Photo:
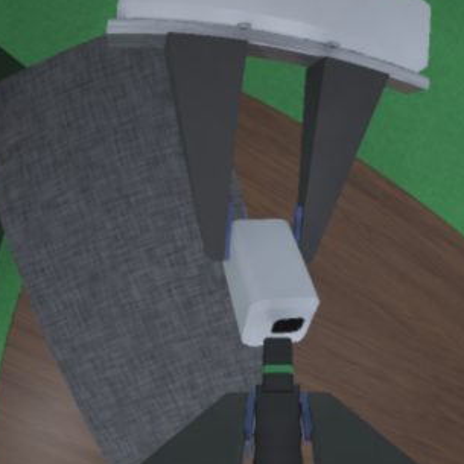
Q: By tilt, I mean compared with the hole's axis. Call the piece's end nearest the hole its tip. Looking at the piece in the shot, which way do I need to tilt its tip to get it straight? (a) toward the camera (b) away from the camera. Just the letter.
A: a
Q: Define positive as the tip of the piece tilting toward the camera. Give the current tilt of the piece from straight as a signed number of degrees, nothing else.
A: -13
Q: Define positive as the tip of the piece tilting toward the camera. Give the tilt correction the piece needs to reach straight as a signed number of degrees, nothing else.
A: 13
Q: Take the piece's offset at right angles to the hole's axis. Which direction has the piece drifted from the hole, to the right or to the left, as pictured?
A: It has drifted to the left.
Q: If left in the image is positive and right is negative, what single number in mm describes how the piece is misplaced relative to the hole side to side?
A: +5.0 mm
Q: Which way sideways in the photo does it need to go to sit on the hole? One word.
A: right
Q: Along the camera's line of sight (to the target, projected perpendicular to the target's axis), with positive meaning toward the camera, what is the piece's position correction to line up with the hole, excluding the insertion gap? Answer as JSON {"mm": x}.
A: {"mm": -5.0}
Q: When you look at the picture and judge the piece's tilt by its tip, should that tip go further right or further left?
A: The tip should go further left.
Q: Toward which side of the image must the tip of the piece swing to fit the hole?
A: Left
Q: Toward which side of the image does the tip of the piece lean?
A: Right
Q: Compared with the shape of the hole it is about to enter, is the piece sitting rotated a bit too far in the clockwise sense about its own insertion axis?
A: No
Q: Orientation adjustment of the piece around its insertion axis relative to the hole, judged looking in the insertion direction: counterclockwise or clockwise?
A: clockwise
